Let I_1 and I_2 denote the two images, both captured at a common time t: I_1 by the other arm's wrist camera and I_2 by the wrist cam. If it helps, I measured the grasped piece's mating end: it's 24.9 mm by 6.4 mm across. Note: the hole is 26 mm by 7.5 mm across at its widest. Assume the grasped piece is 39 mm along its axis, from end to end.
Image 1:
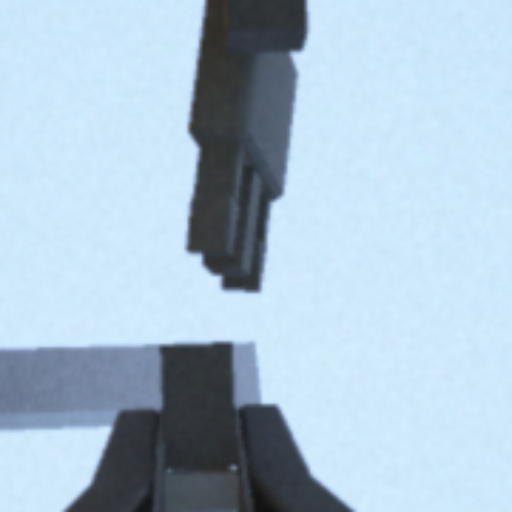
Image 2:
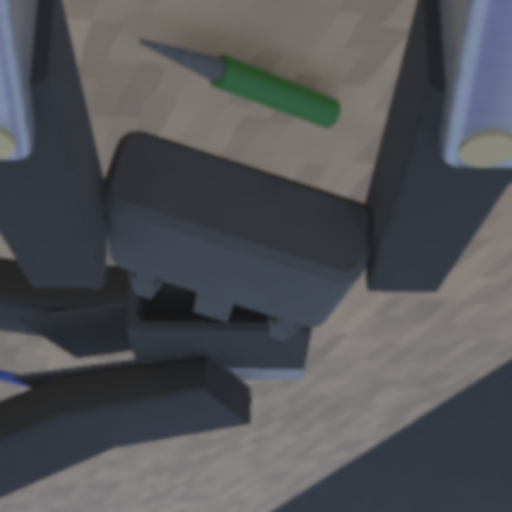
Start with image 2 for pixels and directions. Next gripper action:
Swing the grasped piece's rear end 4° left and 10° farther from the camera, pivoting on its tip. Turn it 16° counterclockwise, as seen from its rear end. Move the grasped piece 4.8 mm farther from the camera. Then push it straight in.
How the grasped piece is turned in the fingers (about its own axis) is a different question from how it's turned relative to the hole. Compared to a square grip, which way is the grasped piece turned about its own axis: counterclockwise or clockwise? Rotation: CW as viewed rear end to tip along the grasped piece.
Clockwise
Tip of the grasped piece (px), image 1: [225, 272]
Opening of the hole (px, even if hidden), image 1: [196, 353]
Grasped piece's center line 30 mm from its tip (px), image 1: [248, 87]
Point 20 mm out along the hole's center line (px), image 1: [191, 223]
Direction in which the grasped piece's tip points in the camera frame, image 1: [-0.12, 0.98, -0.14]
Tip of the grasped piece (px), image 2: [216, 297]
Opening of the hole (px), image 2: [220, 300]
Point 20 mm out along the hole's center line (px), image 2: [218, 241]
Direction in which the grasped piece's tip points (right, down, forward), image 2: [-0.09, 0.19, 0.98]
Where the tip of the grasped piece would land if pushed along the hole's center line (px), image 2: [217, 328]
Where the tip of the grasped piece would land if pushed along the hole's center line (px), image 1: [228, 351]
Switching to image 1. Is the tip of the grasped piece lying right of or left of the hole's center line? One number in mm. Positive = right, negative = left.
4.8
